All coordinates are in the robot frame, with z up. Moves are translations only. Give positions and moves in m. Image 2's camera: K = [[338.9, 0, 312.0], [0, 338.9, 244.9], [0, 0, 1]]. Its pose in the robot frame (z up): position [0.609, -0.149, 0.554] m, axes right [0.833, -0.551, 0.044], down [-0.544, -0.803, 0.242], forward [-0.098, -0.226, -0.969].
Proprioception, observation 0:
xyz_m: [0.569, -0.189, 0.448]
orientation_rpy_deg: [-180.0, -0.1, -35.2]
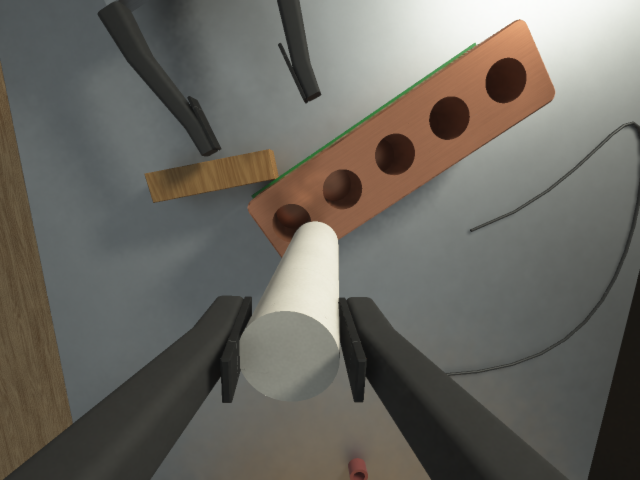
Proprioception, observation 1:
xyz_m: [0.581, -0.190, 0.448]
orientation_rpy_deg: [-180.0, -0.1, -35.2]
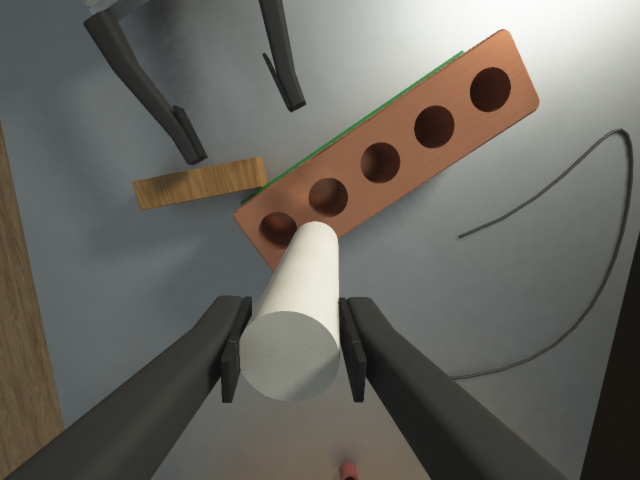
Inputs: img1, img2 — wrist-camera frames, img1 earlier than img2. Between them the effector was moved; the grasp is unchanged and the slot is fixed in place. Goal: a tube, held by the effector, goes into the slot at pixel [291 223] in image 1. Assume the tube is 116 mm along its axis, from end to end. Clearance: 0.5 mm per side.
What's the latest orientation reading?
[-180.0, -0.1, -35.2]
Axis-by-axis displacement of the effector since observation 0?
[0.012, -0.001, 0.000]
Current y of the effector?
-0.190 m
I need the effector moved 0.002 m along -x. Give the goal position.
[0.579, -0.190, 0.448]
